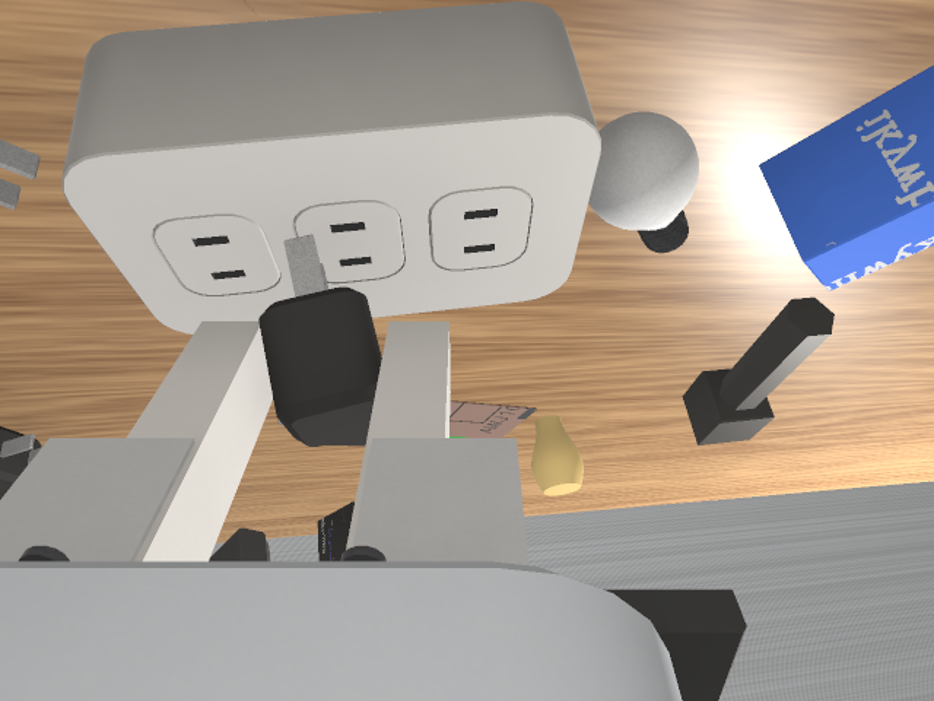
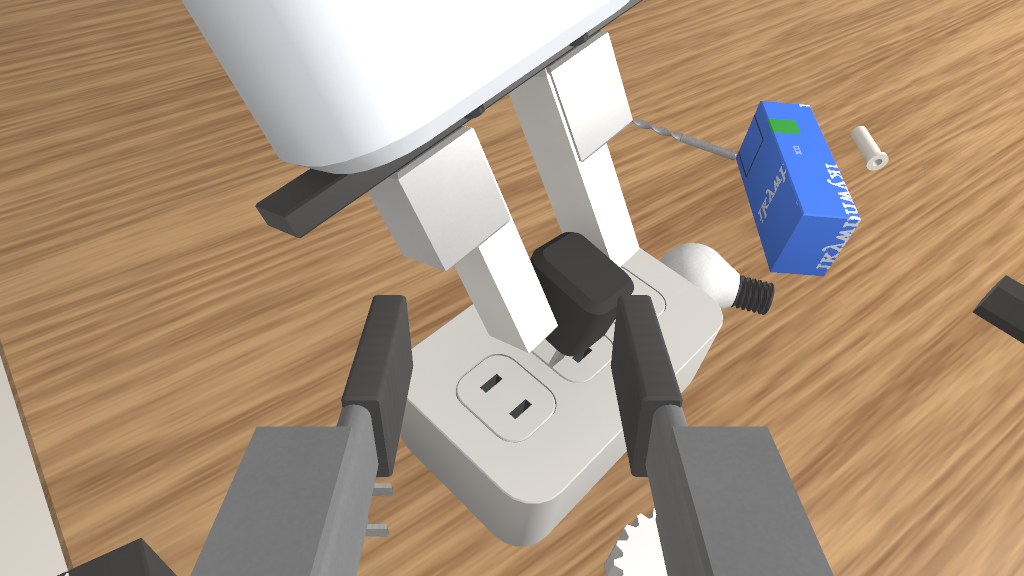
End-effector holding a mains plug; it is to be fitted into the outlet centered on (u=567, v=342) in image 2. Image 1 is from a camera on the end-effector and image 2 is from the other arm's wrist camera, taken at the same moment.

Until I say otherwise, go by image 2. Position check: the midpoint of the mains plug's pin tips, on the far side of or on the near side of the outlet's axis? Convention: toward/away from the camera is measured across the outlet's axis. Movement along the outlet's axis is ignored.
Near side

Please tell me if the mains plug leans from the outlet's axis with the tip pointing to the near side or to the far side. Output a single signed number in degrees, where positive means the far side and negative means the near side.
-3

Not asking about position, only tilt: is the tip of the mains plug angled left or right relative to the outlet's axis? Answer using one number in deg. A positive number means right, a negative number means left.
-11

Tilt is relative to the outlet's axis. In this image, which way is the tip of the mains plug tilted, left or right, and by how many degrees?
Left, 11 degrees

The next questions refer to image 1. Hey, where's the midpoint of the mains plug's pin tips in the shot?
(304, 252)

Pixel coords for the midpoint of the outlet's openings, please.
(351, 245)

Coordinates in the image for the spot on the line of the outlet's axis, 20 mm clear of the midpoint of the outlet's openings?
(356, 318)

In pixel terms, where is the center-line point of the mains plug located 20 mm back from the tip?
(321, 333)

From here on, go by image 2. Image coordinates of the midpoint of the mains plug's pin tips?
(541, 348)

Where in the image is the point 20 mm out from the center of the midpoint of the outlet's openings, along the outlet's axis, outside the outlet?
(577, 305)

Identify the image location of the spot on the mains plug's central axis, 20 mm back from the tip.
(561, 311)

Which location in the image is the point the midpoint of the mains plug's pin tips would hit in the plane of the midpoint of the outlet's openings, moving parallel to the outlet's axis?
(540, 354)

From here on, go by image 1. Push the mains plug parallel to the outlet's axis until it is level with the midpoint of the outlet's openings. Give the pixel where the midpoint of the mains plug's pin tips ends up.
(303, 241)

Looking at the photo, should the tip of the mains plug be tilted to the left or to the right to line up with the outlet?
To the right.

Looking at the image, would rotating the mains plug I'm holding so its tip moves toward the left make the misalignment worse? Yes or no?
Yes
